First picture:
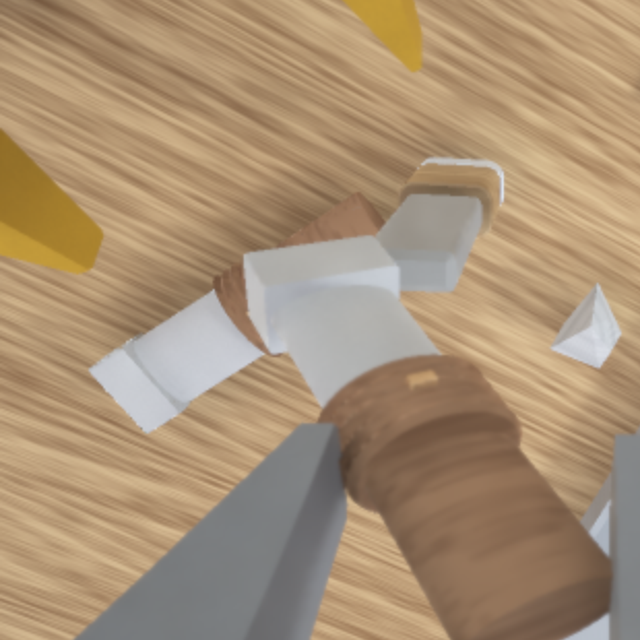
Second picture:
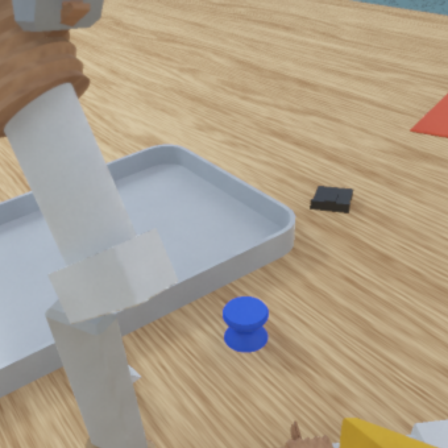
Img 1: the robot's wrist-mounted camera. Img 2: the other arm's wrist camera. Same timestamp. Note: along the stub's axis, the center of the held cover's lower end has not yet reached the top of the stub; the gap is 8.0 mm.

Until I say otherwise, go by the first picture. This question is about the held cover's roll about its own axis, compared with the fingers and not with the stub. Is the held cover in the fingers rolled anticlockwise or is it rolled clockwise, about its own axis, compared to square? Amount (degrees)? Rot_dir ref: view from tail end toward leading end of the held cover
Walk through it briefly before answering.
Across its leading end, its midline runs from (245, 286) to (374, 265)
Square in the fingers, that would run from (246, 291) to (374, 261)
So it's rolled about 5° clockwise
Answer: 5 degrees clockwise
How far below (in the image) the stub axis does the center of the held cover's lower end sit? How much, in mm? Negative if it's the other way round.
-1.9
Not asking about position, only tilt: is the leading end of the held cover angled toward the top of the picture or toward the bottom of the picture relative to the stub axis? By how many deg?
17 degrees up
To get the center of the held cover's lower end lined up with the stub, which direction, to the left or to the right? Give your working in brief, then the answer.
Leading end at (312, 275), stub at (407, 272)
Gap along the axis ≈ 8.0 mm
Pushed straight on, it lands at (323, 264)
Its miss has a component of 83.2 px to the left
Scale that way ≈ 5.53 px/mm
Offset = 83.2 / 5.53 = 15.0 mm
Answer: right
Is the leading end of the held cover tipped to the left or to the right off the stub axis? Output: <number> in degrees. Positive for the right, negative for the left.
-29
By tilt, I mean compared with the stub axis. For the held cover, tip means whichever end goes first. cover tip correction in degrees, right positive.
29
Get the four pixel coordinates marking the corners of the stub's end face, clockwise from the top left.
(368, 258), (445, 262), (446, 286), (369, 283)
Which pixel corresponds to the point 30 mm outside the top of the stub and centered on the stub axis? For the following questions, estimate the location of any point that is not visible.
(377, 322)
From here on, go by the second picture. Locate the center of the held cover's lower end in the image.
(123, 303)
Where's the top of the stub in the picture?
(78, 309)
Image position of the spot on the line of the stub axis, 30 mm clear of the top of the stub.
(43, 194)
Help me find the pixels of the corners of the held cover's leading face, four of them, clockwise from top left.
(69, 325), (110, 302), (180, 280), (139, 305)
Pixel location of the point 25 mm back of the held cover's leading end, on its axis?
(72, 190)
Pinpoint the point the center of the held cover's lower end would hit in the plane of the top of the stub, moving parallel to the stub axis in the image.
(129, 331)
